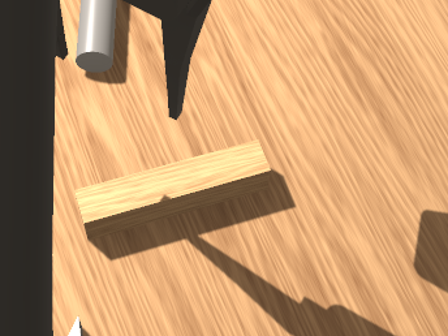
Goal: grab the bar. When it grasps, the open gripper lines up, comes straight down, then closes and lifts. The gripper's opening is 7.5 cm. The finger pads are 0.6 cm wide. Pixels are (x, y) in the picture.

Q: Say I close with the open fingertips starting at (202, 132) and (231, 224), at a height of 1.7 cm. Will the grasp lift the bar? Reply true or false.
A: true
